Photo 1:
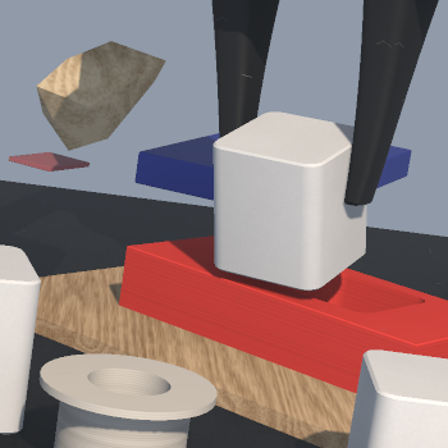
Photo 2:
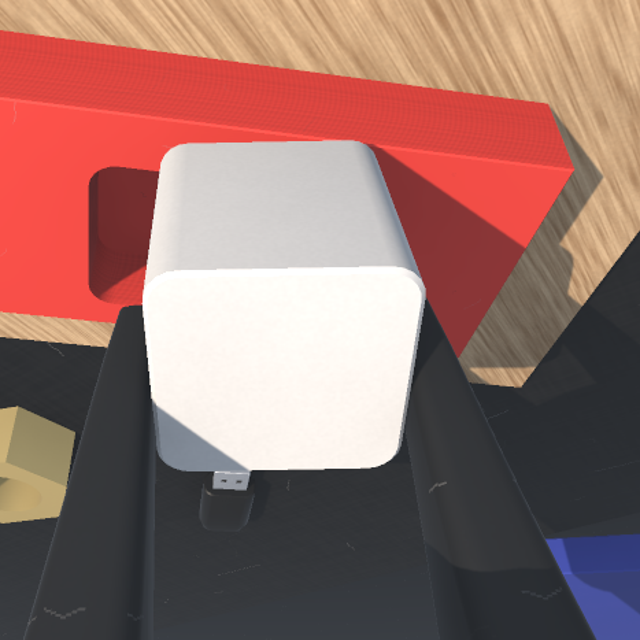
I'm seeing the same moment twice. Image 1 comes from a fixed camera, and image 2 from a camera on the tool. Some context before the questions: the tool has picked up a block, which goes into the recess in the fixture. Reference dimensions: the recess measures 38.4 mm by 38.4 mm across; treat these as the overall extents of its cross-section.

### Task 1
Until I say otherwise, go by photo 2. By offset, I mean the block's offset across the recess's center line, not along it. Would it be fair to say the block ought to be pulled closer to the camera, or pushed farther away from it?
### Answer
pushed

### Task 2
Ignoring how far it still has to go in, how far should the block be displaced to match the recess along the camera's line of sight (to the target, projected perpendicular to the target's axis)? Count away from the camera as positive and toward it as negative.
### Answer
+12 mm

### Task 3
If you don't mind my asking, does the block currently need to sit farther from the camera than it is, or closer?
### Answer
farther

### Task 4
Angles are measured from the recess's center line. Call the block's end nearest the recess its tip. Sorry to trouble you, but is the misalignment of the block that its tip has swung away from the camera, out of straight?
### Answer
Yes

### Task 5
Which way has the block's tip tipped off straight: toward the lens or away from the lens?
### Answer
Away from the lens, by 14°.

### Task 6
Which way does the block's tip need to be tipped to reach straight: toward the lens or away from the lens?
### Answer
Toward the lens, by 14°.

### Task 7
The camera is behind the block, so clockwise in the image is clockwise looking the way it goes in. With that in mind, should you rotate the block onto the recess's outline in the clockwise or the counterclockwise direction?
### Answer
Rotate it in the clockwise direction.

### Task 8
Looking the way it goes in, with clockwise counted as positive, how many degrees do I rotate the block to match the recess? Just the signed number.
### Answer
+9

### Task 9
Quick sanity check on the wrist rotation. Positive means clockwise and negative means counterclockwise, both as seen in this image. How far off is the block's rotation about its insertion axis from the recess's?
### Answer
-9°

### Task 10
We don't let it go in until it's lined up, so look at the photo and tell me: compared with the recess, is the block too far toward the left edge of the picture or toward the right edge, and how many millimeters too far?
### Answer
Toward the right edge, 16 mm

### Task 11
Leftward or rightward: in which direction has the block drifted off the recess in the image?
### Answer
Rightward

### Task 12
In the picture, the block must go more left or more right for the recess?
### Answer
More left
